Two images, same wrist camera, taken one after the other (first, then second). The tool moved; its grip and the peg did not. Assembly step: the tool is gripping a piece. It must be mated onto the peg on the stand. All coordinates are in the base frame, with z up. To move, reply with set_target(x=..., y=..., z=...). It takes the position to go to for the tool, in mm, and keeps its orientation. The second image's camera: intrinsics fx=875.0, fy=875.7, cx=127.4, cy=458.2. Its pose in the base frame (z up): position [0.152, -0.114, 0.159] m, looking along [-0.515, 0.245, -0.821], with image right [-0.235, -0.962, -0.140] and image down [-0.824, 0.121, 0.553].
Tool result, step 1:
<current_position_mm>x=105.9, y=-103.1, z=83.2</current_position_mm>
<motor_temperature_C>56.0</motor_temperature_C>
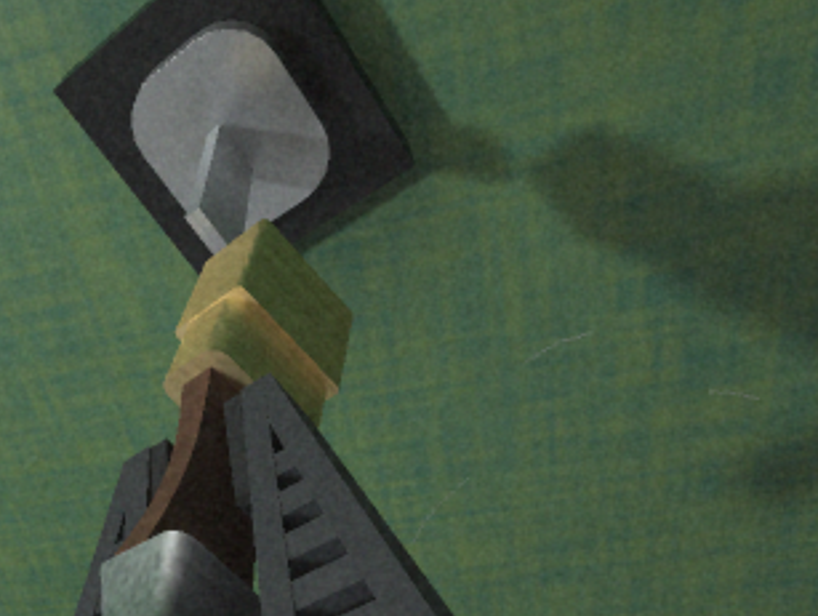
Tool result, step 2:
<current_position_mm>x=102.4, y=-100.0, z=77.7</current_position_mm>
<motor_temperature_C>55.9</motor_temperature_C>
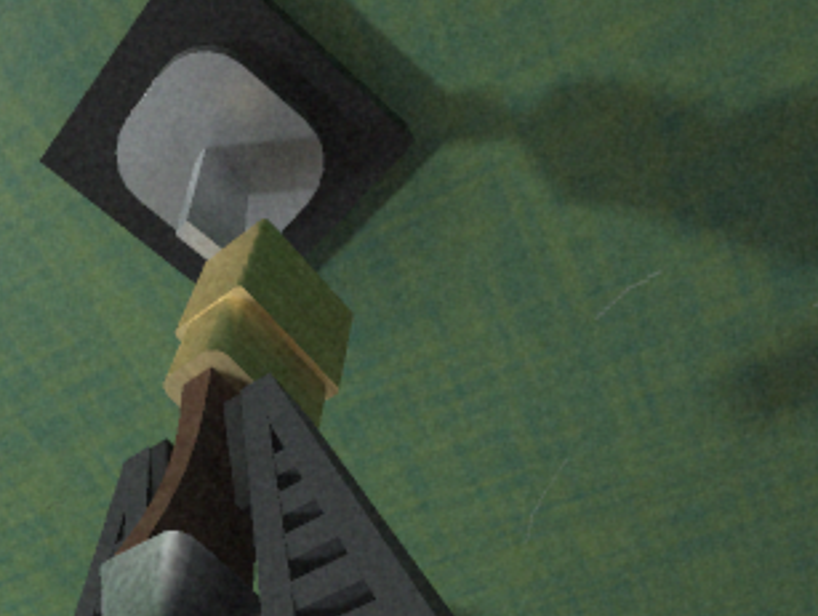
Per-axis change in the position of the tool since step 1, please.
x=-3.5, y=3.1, z=-5.5
